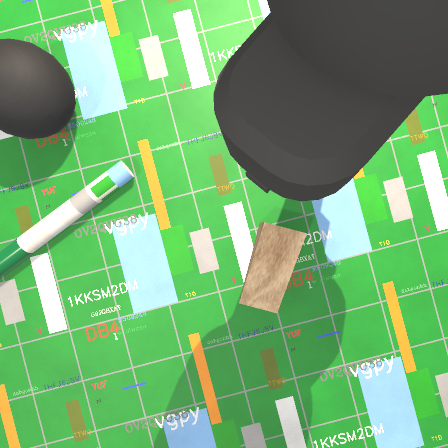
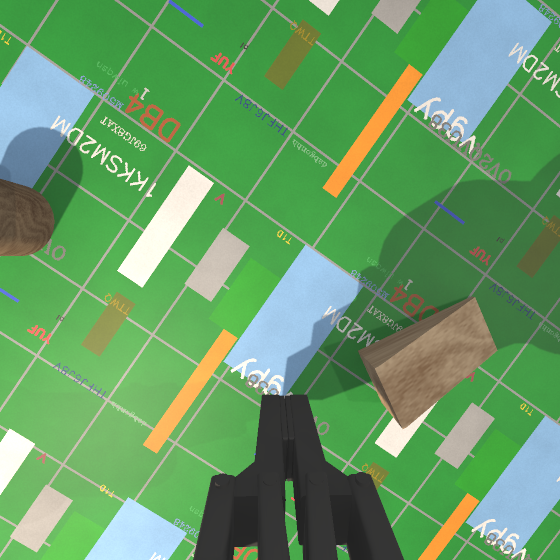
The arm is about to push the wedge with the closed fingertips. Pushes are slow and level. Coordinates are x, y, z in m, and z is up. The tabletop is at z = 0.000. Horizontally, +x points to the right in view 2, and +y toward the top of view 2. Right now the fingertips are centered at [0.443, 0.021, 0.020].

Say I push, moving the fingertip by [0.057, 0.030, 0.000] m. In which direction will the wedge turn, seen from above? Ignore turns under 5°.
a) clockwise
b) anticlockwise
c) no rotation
a

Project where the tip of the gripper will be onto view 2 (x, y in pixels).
[404, 349]

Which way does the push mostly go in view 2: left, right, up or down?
right

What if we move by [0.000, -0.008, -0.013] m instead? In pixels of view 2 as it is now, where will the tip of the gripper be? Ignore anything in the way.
[282, 416]

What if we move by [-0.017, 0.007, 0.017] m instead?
[245, 418]

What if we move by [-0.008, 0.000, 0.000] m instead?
[267, 414]
